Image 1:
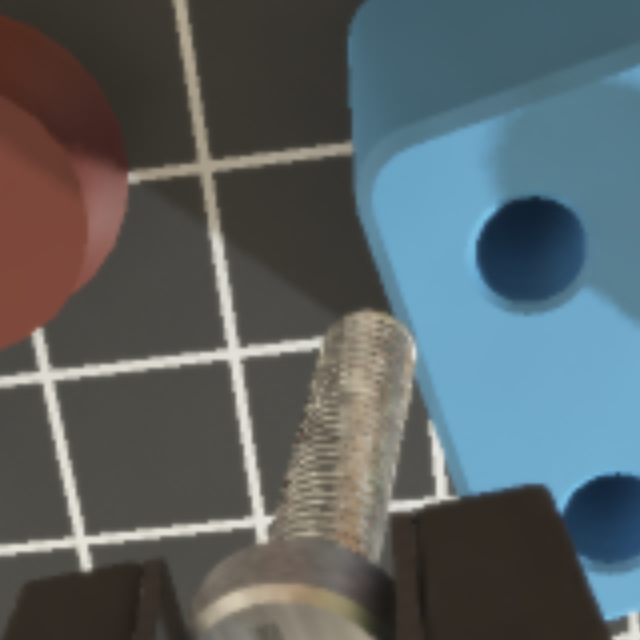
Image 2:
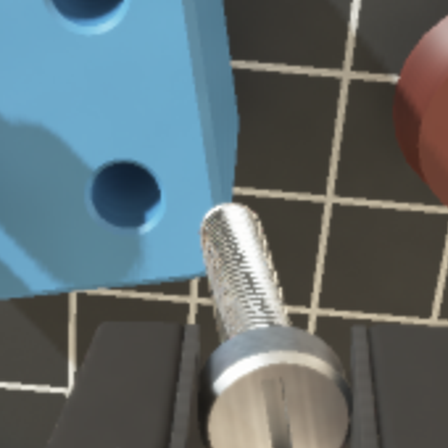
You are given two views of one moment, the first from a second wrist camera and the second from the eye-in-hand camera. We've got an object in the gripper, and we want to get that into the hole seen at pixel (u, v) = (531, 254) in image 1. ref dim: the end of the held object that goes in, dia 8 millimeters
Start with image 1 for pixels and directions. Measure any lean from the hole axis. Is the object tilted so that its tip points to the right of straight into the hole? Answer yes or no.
yes
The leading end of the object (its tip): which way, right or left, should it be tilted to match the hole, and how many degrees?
Left, 7.7°
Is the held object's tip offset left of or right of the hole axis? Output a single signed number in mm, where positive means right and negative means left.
-14.4
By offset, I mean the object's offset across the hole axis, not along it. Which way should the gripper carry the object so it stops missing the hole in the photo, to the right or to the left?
It should carry it to the right.
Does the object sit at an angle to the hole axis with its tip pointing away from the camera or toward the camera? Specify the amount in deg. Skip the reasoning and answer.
Toward, 1.9°
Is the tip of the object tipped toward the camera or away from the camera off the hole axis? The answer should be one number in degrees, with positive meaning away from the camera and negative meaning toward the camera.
-1.9
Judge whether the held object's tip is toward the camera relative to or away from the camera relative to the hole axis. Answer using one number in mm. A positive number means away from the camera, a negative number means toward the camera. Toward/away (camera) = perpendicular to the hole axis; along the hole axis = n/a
+1.3
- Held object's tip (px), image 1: (369, 352)
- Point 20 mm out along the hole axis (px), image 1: (554, 350)
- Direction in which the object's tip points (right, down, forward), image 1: [0.17, -0.60, 0.78]
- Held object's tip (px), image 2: (230, 230)
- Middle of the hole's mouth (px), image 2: (125, 198)
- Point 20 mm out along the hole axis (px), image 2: (108, 265)
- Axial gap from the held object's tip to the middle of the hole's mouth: 11.5 mm
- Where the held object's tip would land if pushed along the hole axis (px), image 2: (233, 193)
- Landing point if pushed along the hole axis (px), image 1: (366, 297)
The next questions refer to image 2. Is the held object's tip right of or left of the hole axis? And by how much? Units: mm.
Right, 14.1 mm
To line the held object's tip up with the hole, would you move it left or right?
Left
